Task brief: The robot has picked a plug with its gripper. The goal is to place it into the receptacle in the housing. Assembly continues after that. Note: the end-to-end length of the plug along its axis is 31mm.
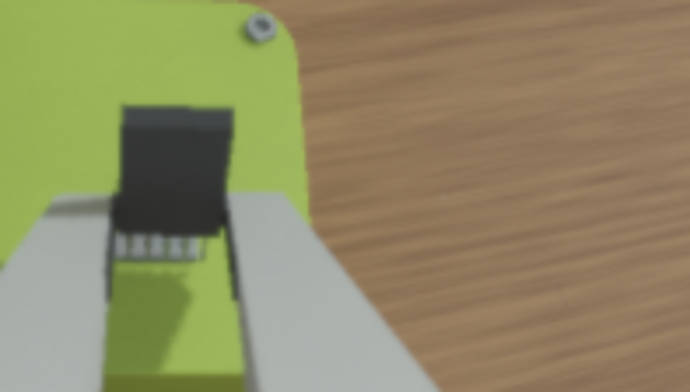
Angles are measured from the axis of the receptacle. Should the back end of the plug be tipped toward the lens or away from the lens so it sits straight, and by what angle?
Toward the lens, 11°
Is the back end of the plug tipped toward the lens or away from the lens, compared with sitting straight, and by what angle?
Away from the lens, 11°
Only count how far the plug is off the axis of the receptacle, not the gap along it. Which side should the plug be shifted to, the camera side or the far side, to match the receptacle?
The far side, 1.9 mm.
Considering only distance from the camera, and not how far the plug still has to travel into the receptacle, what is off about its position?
It is too close to the camera
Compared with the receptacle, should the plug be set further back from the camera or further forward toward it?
Further back
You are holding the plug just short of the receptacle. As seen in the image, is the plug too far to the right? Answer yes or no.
Yes
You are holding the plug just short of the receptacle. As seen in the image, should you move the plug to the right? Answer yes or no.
No
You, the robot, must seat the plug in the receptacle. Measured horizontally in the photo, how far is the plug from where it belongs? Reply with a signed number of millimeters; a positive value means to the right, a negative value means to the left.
+2.8 mm
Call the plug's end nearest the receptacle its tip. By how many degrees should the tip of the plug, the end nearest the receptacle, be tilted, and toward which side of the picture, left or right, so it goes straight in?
5° to the left
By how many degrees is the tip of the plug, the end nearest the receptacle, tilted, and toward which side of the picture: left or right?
5° to the right
